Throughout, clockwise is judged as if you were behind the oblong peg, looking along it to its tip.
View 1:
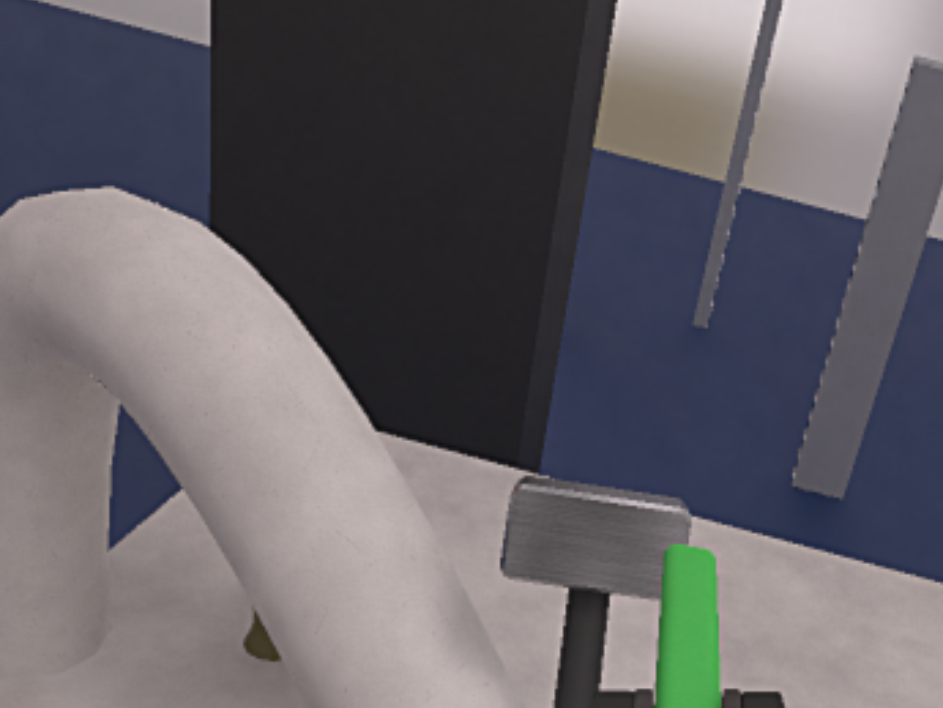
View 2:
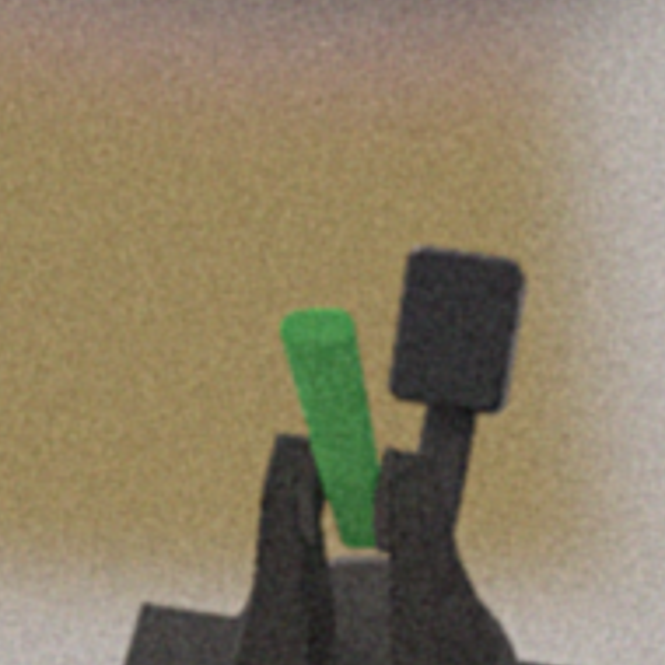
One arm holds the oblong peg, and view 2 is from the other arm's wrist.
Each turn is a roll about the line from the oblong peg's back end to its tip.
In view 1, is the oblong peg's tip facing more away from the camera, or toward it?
Away

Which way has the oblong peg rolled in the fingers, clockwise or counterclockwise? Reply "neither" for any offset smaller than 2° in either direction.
Clockwise

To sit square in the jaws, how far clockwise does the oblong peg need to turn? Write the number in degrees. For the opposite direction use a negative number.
-11.2
